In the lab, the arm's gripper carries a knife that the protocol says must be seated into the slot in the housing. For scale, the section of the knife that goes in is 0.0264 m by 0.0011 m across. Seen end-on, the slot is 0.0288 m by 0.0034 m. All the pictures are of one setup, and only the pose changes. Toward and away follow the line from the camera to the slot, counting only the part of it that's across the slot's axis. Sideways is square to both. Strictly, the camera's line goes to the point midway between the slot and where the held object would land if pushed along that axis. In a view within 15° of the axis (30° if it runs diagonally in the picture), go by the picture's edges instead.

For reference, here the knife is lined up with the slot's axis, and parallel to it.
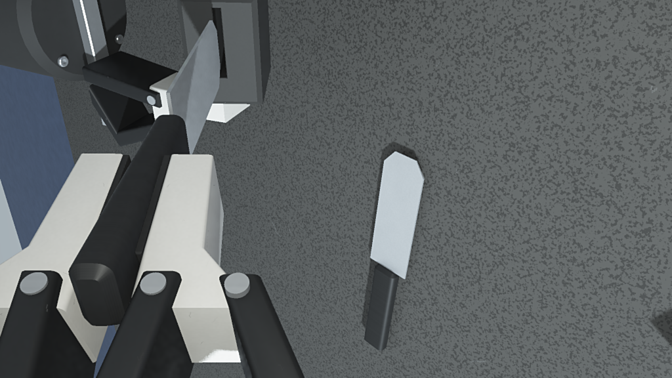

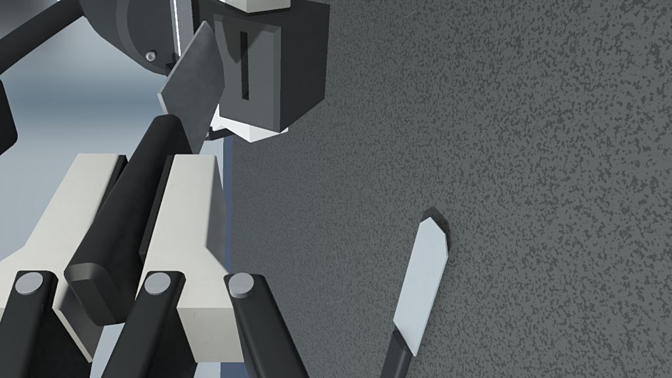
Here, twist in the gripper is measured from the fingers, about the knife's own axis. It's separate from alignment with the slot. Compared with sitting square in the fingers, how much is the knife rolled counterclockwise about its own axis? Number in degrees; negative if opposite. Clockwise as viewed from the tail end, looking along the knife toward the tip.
10
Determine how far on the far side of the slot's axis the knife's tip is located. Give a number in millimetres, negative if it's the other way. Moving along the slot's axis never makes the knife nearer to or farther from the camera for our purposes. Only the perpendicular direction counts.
2
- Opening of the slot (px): (244,67)

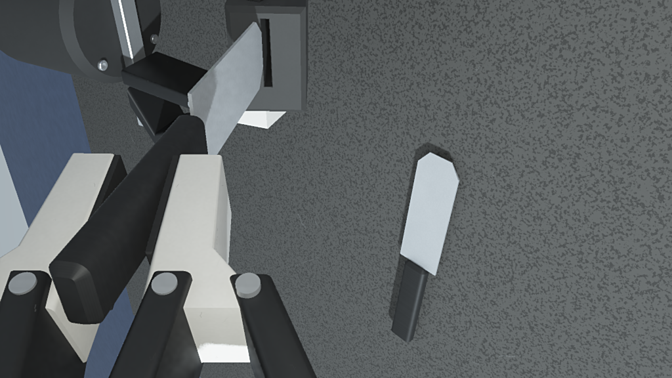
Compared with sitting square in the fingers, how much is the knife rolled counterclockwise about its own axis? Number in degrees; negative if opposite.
0
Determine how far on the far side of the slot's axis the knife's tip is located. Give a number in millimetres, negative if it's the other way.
-3
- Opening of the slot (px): (266,54)

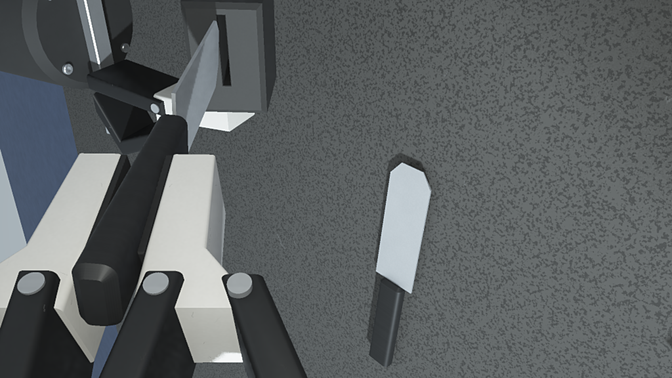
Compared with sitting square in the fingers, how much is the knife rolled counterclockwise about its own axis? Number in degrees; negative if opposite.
-6
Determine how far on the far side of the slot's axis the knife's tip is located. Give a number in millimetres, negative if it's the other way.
0
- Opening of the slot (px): (223,51)
